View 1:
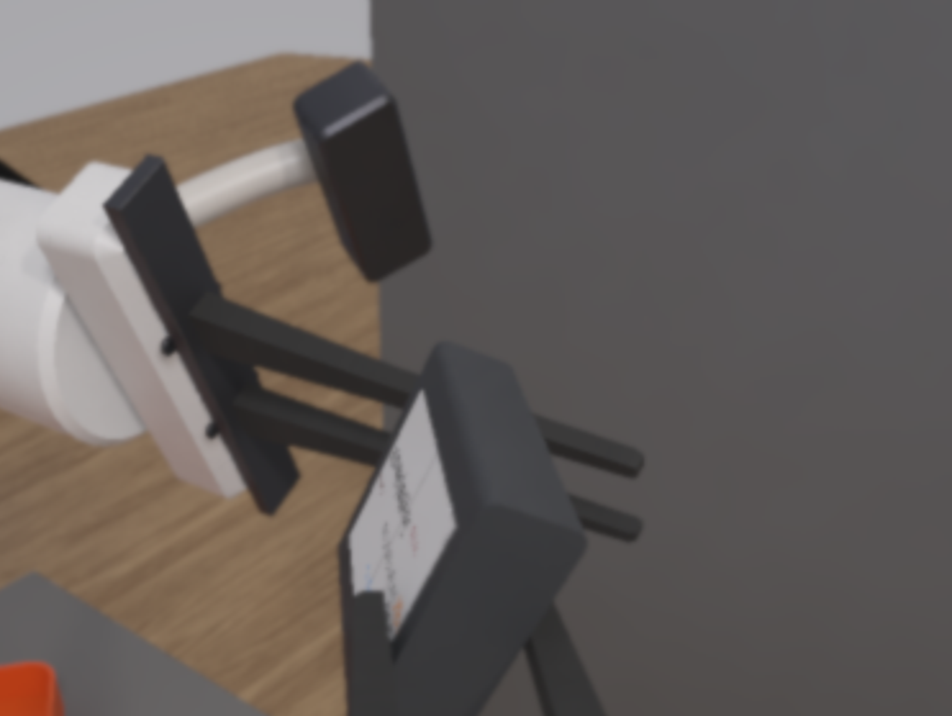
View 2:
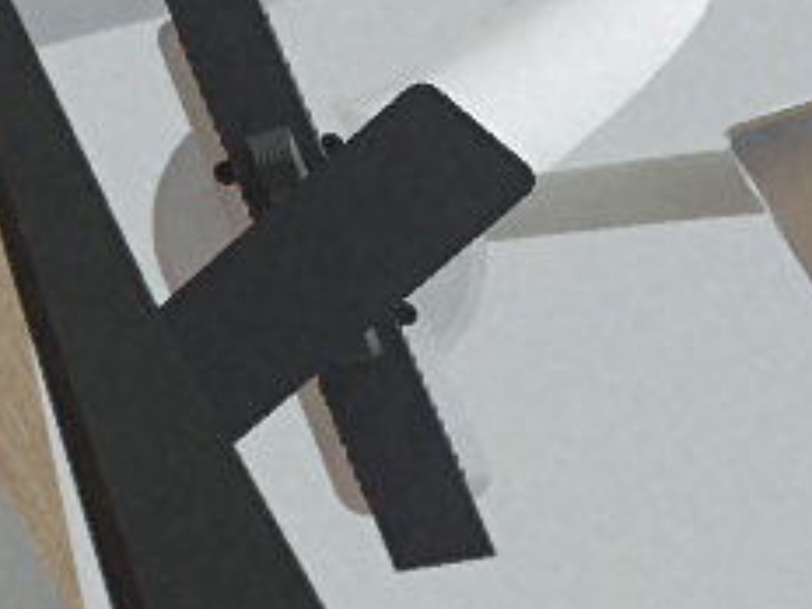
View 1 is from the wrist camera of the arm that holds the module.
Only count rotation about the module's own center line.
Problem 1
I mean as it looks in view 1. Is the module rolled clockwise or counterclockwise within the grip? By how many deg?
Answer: 25.7 degrees clockwise
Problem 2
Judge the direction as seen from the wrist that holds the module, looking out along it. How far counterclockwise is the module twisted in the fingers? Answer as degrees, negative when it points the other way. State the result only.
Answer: -25.7
